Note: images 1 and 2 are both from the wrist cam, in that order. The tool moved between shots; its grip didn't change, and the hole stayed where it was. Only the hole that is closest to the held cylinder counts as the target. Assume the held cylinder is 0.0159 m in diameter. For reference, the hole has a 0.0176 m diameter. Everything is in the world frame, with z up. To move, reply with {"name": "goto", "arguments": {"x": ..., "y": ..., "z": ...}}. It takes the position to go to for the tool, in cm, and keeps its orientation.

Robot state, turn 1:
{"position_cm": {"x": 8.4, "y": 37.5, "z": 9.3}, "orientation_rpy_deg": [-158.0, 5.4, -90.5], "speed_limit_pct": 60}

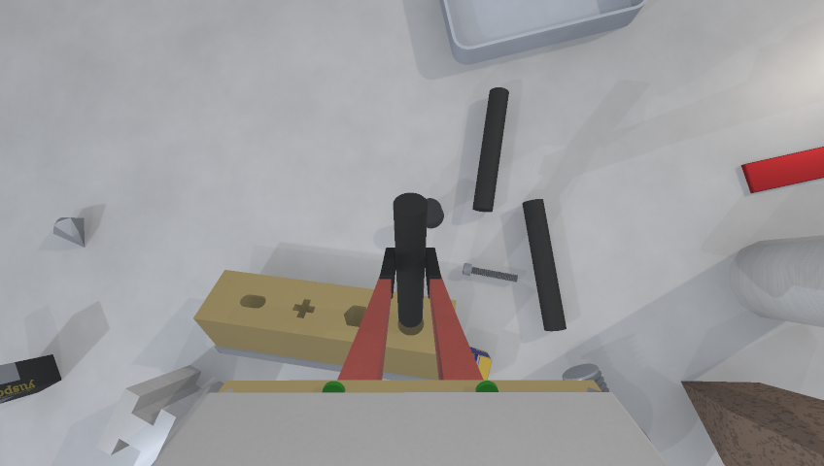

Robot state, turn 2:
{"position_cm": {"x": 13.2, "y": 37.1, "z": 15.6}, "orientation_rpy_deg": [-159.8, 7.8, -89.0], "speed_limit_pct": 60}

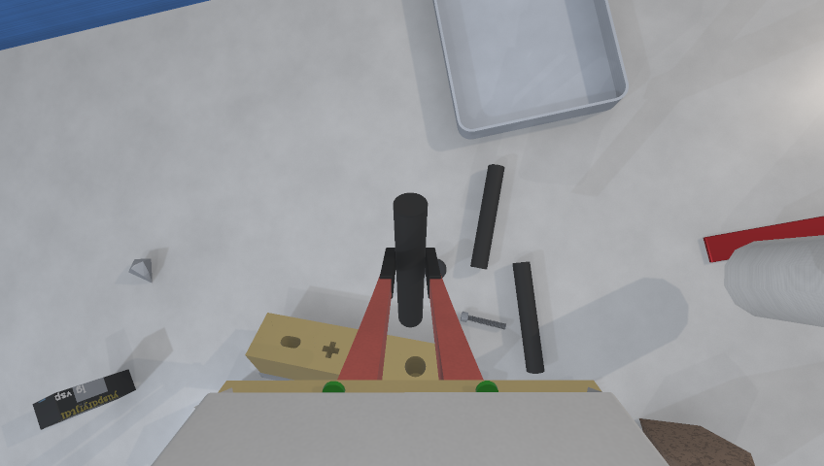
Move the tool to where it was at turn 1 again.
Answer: {"name": "goto", "arguments": {"x": 8.4, "y": 37.5, "z": 9.3}}

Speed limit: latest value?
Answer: 60%
